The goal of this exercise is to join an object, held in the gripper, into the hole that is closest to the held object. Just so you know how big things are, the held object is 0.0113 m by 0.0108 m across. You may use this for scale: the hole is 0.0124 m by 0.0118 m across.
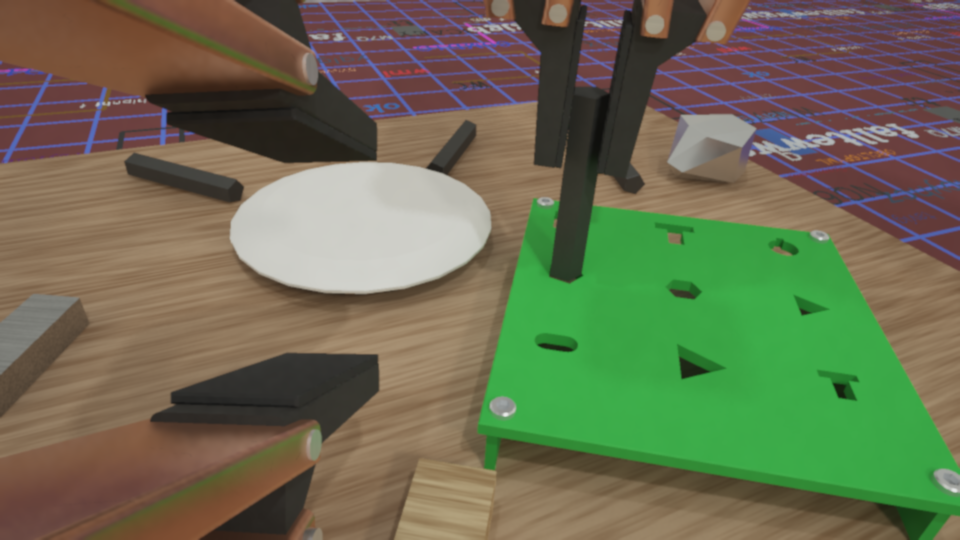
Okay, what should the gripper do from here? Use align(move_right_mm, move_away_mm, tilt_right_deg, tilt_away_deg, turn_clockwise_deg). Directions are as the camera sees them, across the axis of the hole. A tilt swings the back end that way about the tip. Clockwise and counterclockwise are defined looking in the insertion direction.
align(0.2, -0.1, 0, 0, 0)
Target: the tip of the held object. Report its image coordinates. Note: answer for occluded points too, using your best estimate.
[564, 272]
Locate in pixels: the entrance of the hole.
[564, 273]
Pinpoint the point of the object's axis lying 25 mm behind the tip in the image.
[573, 208]
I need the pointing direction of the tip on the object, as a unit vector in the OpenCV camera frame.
[-0.04, 0.83, 0.56]
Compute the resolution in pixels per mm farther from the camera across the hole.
1.6
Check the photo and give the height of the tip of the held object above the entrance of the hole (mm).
0.2
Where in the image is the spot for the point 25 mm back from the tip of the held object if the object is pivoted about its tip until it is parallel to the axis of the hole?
[573, 208]
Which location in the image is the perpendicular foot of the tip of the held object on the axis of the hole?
[565, 272]
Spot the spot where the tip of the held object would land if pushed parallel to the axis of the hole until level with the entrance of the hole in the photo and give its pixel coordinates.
[564, 272]
